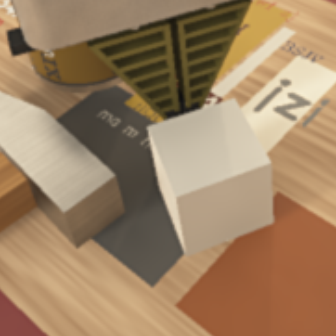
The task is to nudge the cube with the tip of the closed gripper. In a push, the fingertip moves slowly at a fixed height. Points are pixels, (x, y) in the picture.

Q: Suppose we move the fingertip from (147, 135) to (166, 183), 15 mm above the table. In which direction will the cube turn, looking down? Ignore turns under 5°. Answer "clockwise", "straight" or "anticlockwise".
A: anticlockwise
